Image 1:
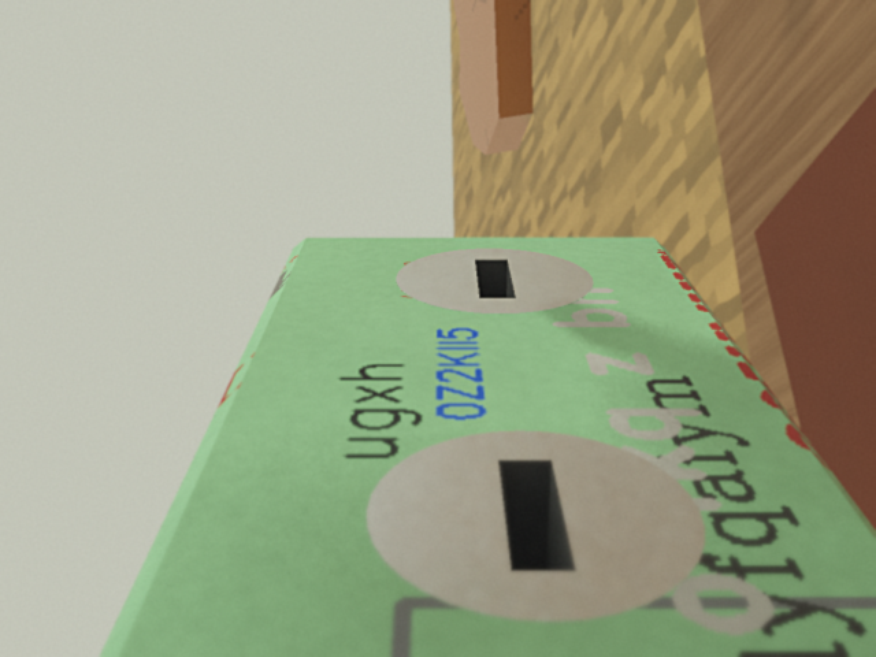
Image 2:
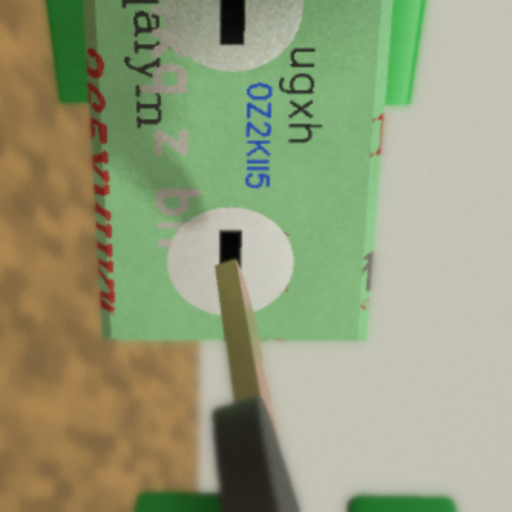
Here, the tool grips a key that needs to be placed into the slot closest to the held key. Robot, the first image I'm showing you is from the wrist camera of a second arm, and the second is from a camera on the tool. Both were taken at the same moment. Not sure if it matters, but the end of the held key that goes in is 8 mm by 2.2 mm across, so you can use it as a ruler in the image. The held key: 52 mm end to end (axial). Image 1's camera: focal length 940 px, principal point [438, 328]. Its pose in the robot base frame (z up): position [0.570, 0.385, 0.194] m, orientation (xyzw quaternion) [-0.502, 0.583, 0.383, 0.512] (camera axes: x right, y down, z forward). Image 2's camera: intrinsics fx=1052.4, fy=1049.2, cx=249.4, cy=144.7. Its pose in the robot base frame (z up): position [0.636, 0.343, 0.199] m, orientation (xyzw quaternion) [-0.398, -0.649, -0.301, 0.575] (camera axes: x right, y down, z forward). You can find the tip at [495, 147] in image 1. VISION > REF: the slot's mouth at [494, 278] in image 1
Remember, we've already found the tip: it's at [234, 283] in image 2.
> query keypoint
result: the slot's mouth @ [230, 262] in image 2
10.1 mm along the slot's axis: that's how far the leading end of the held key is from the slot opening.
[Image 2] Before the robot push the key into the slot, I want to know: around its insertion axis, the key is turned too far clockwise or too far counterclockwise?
Too far counterclockwise
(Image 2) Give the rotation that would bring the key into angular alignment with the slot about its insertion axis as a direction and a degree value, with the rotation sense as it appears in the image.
clockwise 16.4 deg
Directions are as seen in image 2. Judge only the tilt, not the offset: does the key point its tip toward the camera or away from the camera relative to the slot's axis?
away
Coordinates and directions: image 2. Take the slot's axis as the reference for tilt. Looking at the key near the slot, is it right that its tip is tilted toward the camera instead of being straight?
No
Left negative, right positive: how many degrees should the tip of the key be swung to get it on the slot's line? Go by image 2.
4.1°
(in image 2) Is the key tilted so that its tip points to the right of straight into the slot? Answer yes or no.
no
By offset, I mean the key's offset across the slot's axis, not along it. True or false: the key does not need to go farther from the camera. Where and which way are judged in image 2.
False
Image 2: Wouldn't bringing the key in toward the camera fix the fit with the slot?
No
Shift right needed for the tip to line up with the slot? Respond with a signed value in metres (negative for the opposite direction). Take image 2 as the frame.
-0.0004
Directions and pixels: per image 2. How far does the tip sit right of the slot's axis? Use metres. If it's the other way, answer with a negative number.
0.0004
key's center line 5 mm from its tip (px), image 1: [491, 67]
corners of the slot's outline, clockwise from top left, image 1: [474, 260], [507, 260], [516, 299], [479, 299]
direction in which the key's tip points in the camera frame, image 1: [0.07, 0.88, 0.48]
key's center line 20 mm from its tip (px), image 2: [252, 391]
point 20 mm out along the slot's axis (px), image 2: [230, 374]
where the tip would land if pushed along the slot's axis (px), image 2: [234, 233]
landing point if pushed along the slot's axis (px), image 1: [491, 296]
